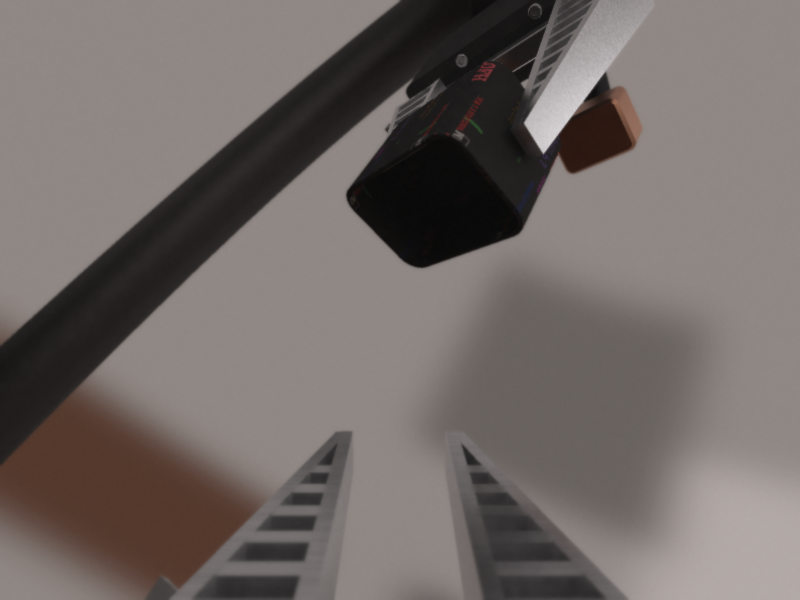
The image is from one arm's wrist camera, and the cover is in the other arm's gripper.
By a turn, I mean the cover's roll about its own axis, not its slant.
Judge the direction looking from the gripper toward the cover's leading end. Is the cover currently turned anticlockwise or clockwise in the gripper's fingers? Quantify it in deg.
4° clockwise
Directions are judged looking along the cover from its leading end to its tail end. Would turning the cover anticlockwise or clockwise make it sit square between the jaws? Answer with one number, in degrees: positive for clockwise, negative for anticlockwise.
4
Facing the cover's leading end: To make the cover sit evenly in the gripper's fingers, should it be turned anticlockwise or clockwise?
clockwise
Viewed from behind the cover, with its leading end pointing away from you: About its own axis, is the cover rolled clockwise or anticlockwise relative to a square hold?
clockwise
